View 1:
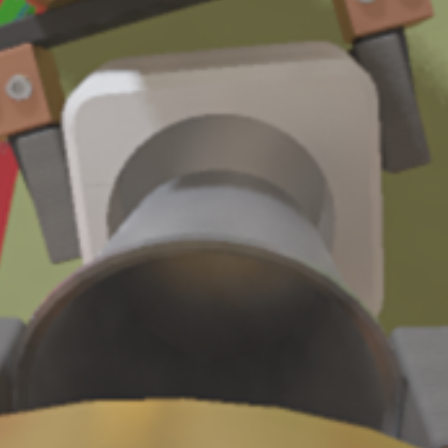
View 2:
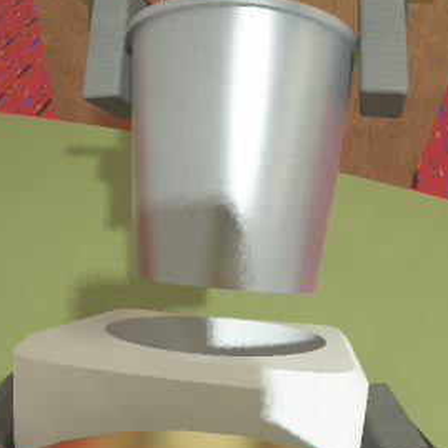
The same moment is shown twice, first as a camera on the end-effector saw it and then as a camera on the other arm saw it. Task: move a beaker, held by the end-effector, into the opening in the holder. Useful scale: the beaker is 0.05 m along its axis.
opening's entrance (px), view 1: [220, 226]
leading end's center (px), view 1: [220, 269]
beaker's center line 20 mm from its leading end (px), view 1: [214, 319]
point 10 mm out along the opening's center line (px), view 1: [220, 246]
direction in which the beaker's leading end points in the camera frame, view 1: [0.07, -0.28, 0.96]
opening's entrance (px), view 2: [215, 332]
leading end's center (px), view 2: [224, 281]
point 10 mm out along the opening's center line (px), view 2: [219, 281]
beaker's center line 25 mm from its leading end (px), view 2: [234, 159]
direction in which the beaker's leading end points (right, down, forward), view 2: [-0.08, 1.00, 0.05]
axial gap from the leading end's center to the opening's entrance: 9.8 mm
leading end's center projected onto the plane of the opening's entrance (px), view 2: [221, 329]
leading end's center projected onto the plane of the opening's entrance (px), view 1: [220, 249]
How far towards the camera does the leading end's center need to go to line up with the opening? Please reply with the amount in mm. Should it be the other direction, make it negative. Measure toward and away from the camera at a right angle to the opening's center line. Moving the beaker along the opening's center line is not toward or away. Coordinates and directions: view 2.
+4.4
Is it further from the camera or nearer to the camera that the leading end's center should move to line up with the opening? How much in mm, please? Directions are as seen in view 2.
nearer, 4.4 mm
